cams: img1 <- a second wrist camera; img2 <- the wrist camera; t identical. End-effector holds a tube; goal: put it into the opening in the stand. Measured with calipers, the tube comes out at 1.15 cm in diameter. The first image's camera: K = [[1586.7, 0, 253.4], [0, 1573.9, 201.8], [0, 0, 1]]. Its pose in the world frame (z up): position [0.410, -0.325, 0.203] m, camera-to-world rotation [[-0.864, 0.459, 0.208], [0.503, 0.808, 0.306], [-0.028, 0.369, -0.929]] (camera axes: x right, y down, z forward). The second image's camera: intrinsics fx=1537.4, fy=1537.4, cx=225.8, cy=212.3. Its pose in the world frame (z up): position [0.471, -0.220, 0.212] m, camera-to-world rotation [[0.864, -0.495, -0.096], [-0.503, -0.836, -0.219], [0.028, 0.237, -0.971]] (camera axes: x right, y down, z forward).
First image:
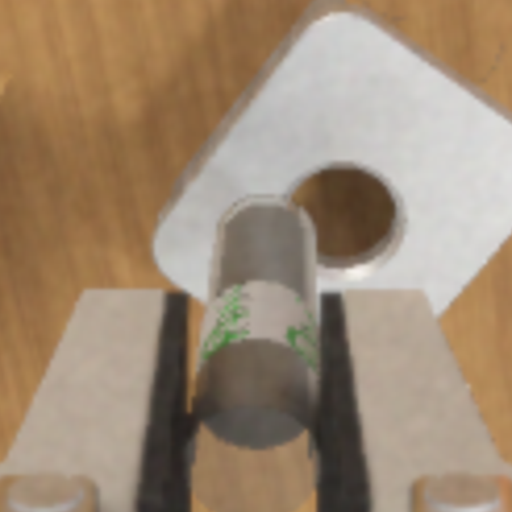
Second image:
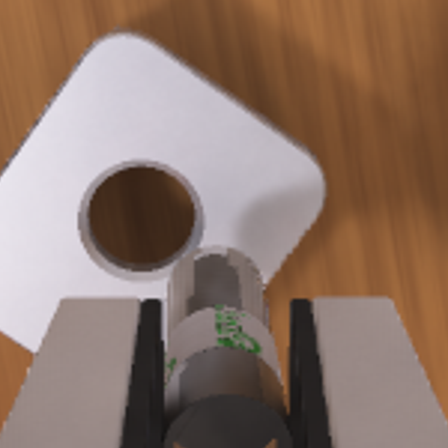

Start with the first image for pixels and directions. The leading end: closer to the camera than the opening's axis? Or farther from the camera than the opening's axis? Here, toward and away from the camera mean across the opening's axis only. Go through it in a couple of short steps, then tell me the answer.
The first image: leading end at (265, 237), opening at (341, 221)
The second image: leading end at (215, 290), opening at (141, 221)
Let g be the gap along the axis, d the offset away from the first image's camera, and s the offset to the right in the first image
s ≈ -9.0 mm
In the first image it looks 1.2 mm out along the axis: 0.38 g + 0.92 d + 0.06 s = 1.2
In the second image it looks 7.1 mm out along the axis: 0.24 g - 0.96 d + 0.13 s = 7.1
Solving: g = 15.8 mm, d = -4.7 mm
Answer: Closer
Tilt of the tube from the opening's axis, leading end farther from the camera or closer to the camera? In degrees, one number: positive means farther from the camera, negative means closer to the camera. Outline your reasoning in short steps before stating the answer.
If it were straight, the tube would be seen about 23° from end-on
It's seen about 23° from end-on
Its back end leans 23 - 23 = 0°
Answer: 0
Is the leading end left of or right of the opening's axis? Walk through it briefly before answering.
Leading end at (265, 237), opening at (341, 221)
Gap along the axis ≈ 15.7 mm
Pushed straight in, it lands at (267, 187)
Its miss has a component of 73.5 px left
Scale that way ≈ 8.16 px/mm
Offset = 73.5 / 8.16 = 9.0 mm
Answer: Left
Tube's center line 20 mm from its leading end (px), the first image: (260, 313)
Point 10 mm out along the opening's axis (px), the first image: (343, 254)
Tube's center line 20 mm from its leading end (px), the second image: (219, 345)
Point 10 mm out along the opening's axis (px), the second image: (138, 241)
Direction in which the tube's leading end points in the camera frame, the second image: [-0.03, -0.24, 0.97]
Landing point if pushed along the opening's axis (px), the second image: (212, 255)
